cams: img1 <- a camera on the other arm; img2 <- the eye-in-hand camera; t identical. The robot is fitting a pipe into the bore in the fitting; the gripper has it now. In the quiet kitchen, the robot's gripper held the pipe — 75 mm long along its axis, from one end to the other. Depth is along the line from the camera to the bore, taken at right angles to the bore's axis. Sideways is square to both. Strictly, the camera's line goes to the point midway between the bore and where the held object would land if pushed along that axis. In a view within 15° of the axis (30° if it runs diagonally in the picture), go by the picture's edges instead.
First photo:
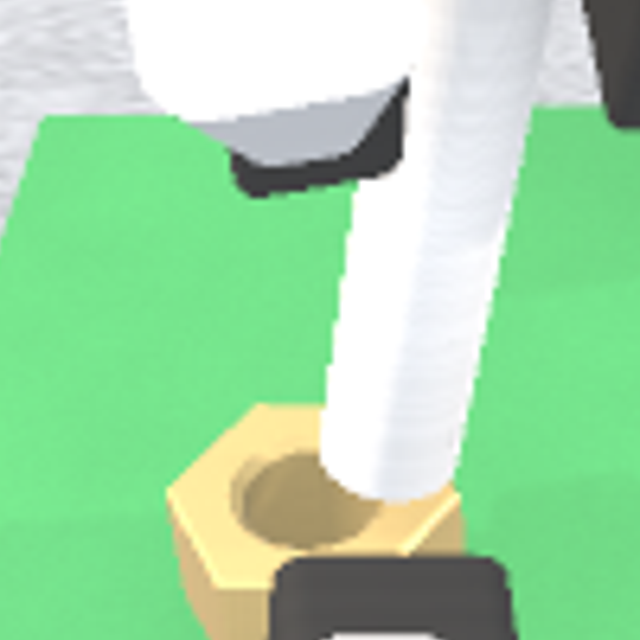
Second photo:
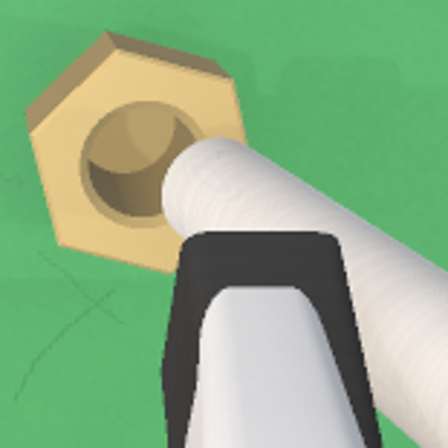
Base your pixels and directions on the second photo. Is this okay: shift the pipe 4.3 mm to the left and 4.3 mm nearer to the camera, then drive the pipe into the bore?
Not yet. Tilt the pipe's rear end 9 degrees to the left and 7 degrees nearer to the camera, pivoting on its leading end. Then make that move, and guide it straight in.
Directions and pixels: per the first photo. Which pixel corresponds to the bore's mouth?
(310, 490)
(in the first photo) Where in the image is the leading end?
(388, 452)
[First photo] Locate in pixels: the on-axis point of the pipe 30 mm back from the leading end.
(450, 107)
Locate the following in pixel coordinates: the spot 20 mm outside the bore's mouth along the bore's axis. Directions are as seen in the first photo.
(282, 283)
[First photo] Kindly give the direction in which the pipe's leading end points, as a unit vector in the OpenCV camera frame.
[-0.04, 0.66, 0.75]
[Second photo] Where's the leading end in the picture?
(214, 191)
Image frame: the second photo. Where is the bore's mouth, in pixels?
(145, 165)
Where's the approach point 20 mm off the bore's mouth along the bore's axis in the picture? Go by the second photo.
(172, 221)
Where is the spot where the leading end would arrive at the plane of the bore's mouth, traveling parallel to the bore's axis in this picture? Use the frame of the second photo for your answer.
(207, 181)
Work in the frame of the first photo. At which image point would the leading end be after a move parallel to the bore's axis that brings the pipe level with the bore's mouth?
(391, 491)
